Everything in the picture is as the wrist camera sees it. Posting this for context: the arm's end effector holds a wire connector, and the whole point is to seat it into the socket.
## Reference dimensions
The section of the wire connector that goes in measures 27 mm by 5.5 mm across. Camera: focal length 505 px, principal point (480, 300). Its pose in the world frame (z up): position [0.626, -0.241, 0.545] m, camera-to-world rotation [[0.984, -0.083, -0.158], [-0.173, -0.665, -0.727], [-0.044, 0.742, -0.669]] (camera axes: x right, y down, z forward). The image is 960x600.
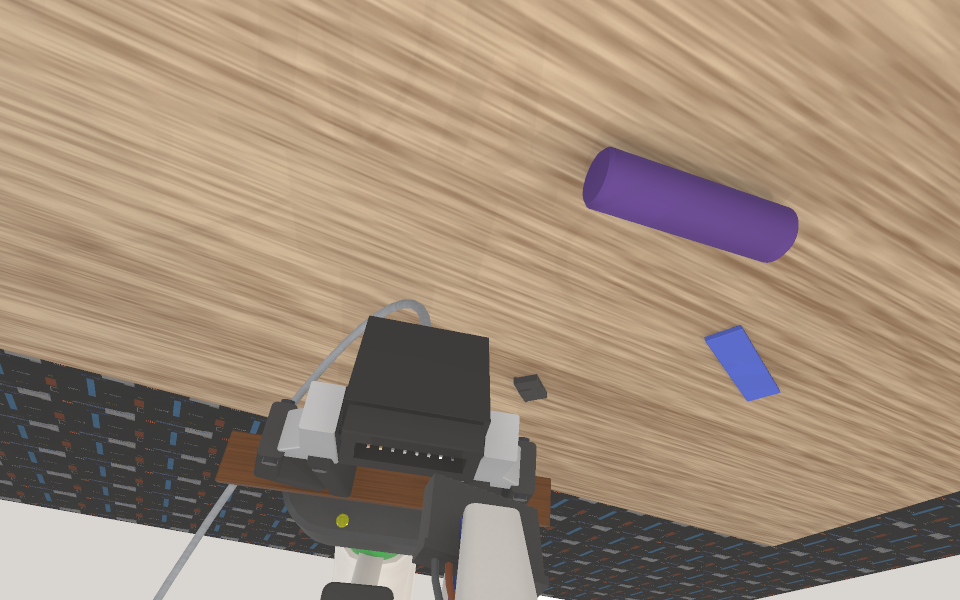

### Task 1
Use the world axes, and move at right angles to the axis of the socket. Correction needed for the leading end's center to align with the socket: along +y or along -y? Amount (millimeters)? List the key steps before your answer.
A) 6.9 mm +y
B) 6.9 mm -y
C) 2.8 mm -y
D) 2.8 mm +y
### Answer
Move right ≈ -17.8 mm, along [0.97, -0.25, -0.03]
Move farther from the camera ≈ -2.6 mm, along [-0.24, -0.94, 0.23]
y: -17.8 × -0.25 + -2.6 × -0.94 = 6.9 mm
Answer: A
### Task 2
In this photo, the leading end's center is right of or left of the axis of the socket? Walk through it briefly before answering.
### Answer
Leading end at (481, 497), socket at (410, 458)
Gap along the axis ≈ 8.0 mm
Pushed straight in, it lands at (481, 468)
Its miss has a component of 72.3 px right
Scale that way ≈ 4.06 px/mm
Offset = 72.3 / 4.06 = 17.8 mm
Answer: right
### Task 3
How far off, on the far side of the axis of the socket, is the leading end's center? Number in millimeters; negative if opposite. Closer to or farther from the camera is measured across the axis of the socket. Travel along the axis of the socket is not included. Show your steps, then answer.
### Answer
Leading end at (481, 497), socket at (410, 458)
Gap along the axis ≈ 8.0 mm
Pushed straight in, it lands at (481, 468)
Its miss has a component of 6.6 px farther from the camera
Scale that way ≈ 2.58 px/mm
Offset = 6.6 / 2.58 = 2.6 mm
Answer: 2.6
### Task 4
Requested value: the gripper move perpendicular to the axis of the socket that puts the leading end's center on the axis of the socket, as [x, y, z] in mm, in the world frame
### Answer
[-16.7, 6.8, -0.1]
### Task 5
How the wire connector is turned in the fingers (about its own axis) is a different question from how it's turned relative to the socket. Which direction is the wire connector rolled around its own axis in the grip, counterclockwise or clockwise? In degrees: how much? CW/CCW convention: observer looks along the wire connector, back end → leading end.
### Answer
clockwise, 14°
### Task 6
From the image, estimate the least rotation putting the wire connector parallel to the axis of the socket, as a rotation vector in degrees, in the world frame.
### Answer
[4, -1, 0]
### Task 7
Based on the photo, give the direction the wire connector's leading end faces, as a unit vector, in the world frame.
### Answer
[-0.09, -0.30, -0.95]
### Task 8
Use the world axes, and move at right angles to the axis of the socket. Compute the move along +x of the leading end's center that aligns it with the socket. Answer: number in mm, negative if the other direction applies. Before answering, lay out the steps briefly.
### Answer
Move right ≈ -17.8 mm, along [0.97, -0.25, -0.03]
Move farther from the camera ≈ -2.6 mm, along [-0.24, -0.94, 0.23]
x: -17.8 × 0.97 + -2.6 × -0.24 = -16.6 mm
Answer: -16.6
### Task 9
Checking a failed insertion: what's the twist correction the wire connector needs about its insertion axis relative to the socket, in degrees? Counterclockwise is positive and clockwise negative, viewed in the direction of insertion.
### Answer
14°
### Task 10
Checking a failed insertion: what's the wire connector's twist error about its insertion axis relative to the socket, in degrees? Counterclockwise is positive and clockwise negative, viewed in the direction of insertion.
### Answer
-14°
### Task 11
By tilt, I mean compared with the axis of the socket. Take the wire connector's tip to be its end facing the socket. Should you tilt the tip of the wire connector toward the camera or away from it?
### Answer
toward
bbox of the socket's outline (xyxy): [352, 442, 467, 473]
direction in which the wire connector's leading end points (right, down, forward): [0.01, -0.50, 0.86]
